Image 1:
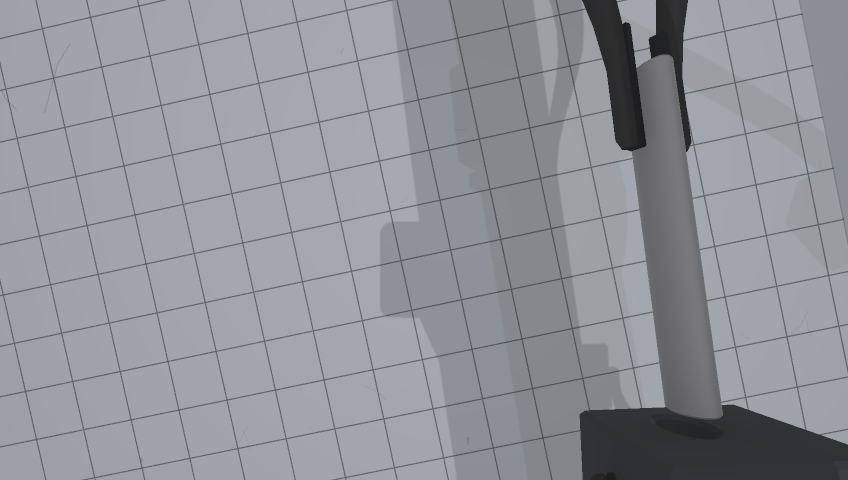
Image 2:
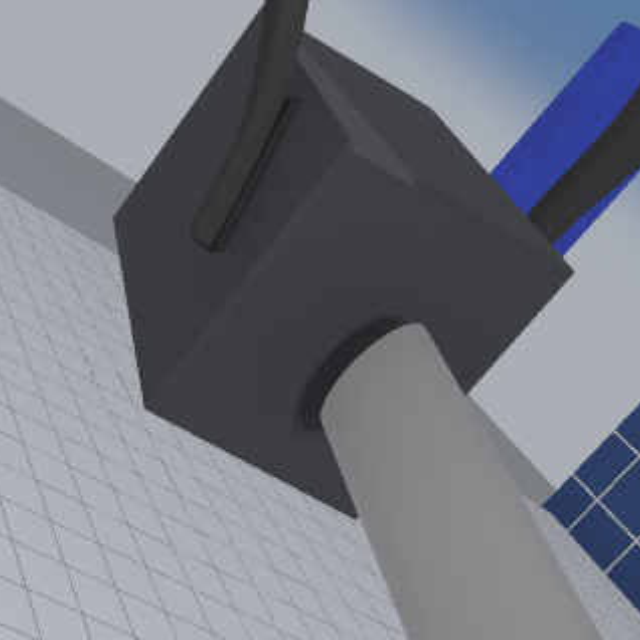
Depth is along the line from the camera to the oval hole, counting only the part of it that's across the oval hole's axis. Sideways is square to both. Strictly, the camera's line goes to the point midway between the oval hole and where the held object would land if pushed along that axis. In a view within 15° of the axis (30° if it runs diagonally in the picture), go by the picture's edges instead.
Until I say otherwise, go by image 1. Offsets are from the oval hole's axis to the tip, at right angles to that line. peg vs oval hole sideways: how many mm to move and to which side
2 mm, left
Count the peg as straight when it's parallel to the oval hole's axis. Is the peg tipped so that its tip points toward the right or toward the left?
Its tip points toward the right.
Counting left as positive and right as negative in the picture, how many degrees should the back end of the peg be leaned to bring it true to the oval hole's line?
-4°
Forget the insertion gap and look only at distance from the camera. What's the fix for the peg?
Move it away from the camera.
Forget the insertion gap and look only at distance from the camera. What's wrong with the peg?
Too close to the camera.
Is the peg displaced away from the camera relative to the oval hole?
No
